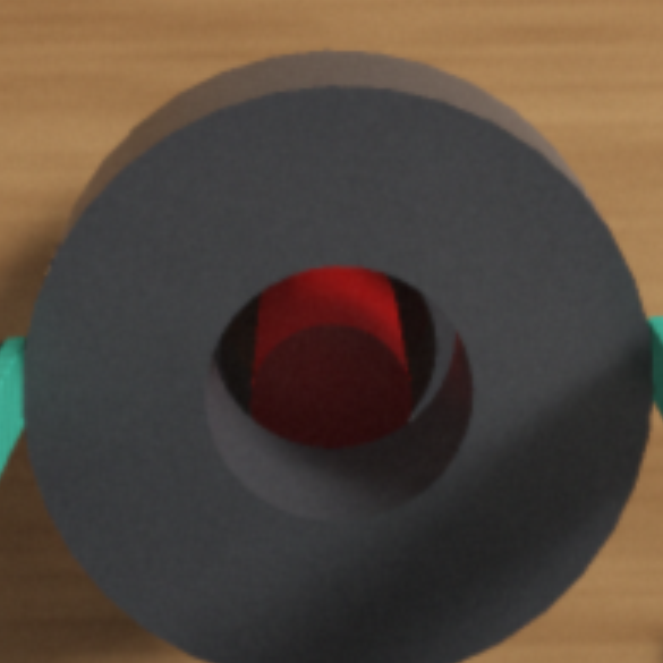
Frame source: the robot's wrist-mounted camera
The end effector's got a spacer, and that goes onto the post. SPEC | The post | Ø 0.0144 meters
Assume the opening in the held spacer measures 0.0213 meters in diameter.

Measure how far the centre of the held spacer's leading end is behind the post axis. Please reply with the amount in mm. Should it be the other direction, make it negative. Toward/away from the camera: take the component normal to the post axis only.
-7

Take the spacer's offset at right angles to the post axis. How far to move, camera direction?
7 mm away from the camera.

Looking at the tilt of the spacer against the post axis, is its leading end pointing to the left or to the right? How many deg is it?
Left, 1 degree

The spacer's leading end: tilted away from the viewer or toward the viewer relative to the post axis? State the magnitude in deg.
Toward, 4 degrees

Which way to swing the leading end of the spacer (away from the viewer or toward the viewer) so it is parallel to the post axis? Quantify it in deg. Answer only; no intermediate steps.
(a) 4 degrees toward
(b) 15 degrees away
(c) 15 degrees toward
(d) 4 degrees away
d

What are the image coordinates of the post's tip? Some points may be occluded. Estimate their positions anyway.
(331, 403)

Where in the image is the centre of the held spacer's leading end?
(333, 332)

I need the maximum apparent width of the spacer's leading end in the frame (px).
577 px

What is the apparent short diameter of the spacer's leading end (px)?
548 px

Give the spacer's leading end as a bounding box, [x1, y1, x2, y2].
[44, 51, 617, 600]

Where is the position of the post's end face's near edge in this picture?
(327, 324)

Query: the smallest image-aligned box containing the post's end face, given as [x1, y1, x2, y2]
[251, 324, 411, 481]

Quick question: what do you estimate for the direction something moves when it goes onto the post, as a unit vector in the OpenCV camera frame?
[-0.01, -0.07, 1.00]

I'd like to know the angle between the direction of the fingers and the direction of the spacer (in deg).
5 degrees

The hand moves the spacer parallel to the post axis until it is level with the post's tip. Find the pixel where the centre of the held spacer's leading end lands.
(332, 321)

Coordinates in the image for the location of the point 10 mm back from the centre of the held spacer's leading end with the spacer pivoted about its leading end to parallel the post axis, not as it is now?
(335, 366)
